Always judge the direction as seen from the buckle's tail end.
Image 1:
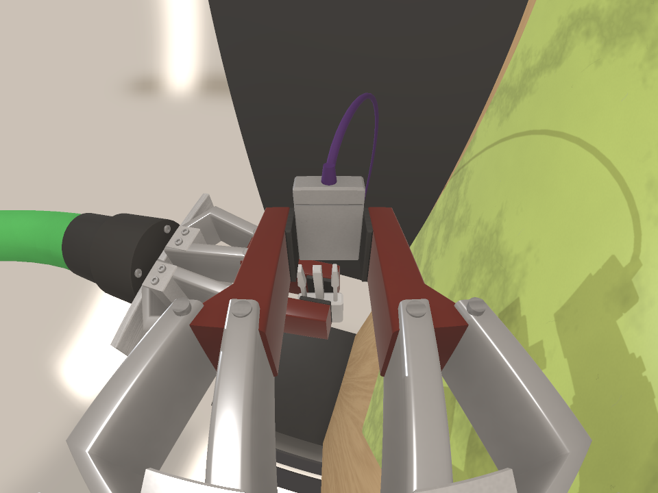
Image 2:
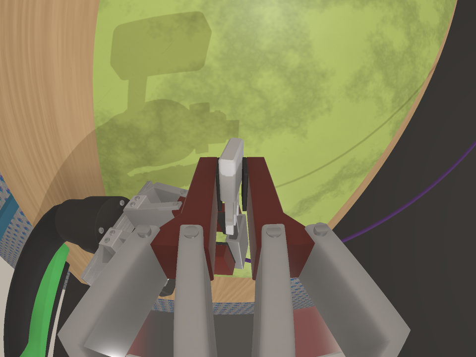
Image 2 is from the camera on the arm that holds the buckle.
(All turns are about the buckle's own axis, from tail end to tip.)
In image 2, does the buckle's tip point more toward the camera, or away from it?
away
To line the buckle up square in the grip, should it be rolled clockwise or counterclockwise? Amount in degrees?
12° counterclockwise
